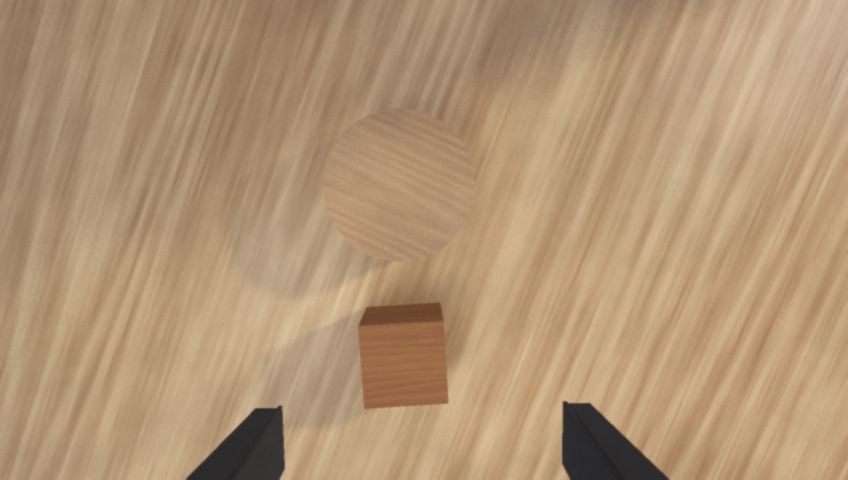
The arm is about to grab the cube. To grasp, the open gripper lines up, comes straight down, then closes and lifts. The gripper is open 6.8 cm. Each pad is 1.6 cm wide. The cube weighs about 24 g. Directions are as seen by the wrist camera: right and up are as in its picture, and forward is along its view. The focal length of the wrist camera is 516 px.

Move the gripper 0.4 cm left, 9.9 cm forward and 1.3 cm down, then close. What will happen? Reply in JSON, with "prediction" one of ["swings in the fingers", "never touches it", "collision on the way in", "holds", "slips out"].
{"prediction": "holds"}

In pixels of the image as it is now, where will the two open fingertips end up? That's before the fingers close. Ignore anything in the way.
[337, 378] and [492, 376]
